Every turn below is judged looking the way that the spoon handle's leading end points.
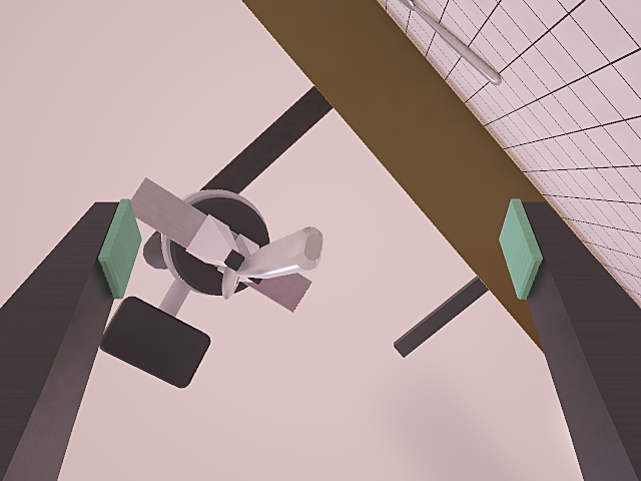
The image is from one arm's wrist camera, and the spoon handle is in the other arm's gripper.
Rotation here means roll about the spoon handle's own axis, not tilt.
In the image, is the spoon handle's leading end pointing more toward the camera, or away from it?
Toward

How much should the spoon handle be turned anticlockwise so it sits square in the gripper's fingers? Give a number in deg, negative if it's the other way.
18
